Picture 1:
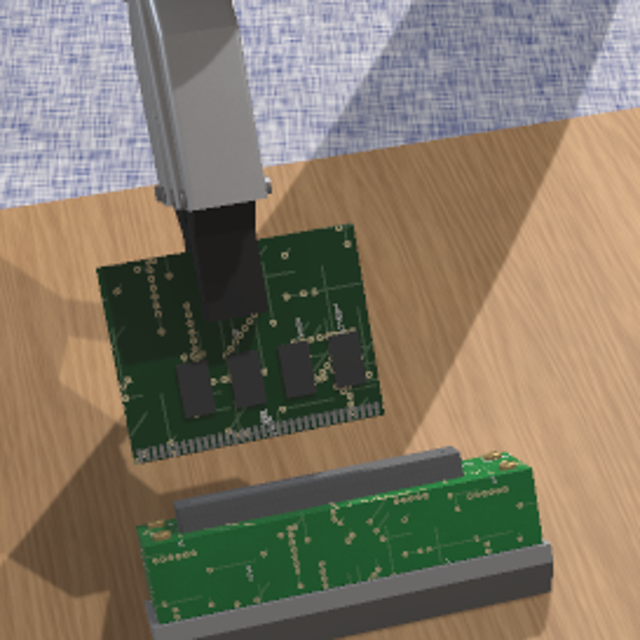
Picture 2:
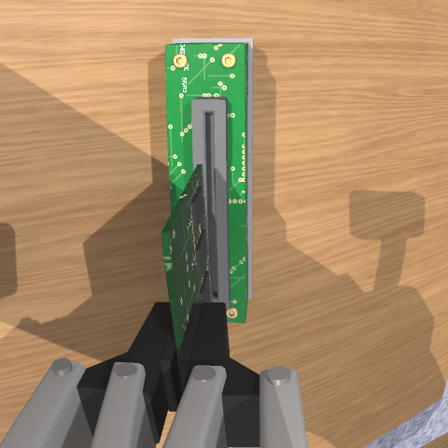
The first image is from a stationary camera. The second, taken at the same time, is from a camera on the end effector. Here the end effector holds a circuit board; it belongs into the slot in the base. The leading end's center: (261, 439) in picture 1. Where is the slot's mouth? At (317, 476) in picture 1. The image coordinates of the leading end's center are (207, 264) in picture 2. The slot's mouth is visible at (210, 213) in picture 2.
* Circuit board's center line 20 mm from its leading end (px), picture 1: (248, 367)
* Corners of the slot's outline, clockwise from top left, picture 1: (192, 500), (438, 451), (440, 453), (193, 502)
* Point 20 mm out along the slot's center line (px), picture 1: (305, 406)
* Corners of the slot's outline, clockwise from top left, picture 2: (204, 114), (212, 114), (217, 298), (210, 298)
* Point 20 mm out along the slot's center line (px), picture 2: (203, 236)
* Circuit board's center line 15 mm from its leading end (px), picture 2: (201, 286)
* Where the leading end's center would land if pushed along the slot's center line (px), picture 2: (212, 247)
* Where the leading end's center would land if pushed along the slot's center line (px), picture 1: (269, 486)
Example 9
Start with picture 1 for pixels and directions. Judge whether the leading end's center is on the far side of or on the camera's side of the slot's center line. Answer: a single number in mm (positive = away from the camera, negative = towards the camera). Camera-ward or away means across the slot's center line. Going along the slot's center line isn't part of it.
-1.7
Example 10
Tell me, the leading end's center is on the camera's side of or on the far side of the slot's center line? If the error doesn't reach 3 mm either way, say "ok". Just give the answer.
ok
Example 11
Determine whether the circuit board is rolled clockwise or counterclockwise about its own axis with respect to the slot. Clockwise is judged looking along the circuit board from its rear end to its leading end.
Counterclockwise
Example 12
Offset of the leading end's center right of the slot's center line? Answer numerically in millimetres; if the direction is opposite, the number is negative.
-13.3
